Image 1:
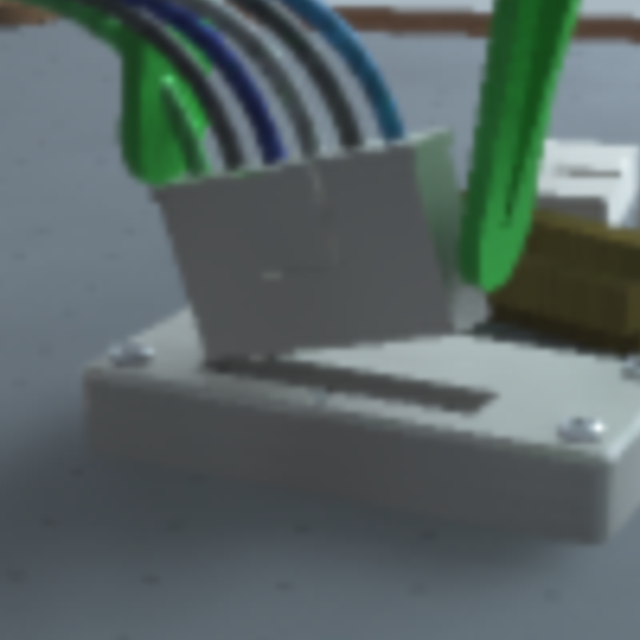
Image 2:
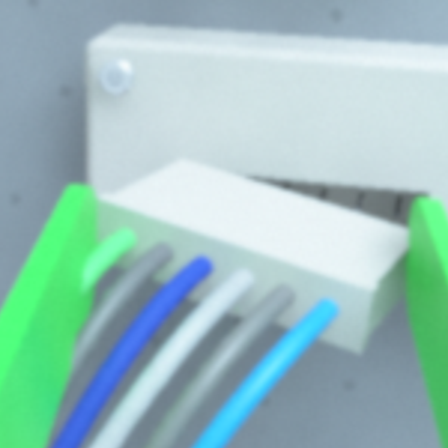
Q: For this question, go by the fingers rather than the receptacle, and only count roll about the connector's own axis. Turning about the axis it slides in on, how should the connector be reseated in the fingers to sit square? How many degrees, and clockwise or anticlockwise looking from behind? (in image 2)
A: 7 degrees anticlockwise

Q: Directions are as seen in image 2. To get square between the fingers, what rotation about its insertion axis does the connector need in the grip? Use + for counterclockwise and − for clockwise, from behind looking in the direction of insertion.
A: 7°

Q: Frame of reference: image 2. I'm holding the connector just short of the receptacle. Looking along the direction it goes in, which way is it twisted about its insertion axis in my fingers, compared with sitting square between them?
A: Clockwise

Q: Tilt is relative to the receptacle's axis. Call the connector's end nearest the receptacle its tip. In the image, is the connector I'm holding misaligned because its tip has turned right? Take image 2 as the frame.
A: Yes

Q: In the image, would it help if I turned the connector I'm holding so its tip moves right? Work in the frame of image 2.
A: No

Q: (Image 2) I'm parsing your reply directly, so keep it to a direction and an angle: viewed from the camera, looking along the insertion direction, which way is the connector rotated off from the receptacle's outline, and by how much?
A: clockwise 7°

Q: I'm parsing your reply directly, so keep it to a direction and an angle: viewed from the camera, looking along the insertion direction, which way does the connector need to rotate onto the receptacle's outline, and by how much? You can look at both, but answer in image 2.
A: counterclockwise 7°
